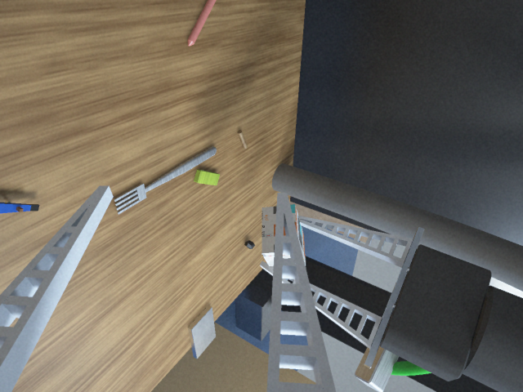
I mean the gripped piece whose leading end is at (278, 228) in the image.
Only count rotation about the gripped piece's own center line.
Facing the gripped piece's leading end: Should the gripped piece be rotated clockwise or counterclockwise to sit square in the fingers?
clockwise
